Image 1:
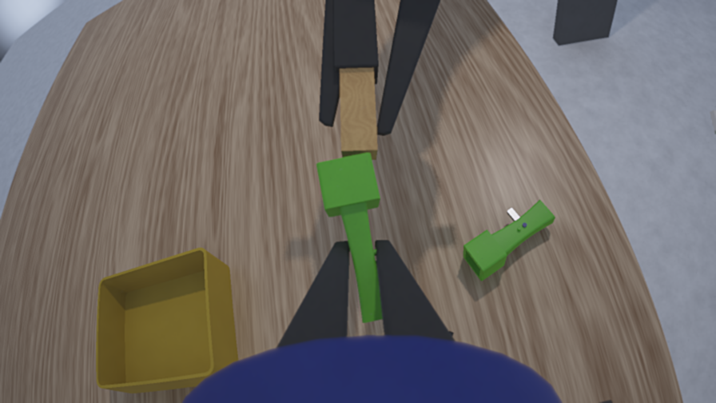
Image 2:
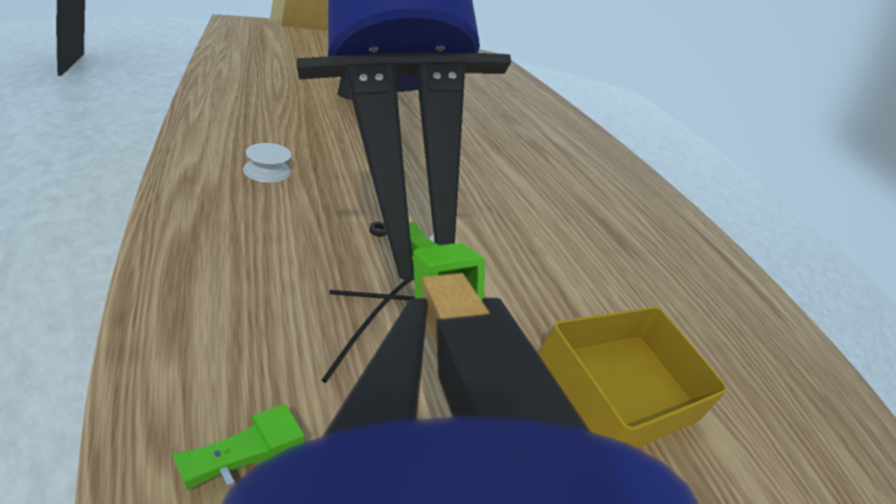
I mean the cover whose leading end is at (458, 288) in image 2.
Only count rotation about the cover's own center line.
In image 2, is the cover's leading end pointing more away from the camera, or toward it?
toward
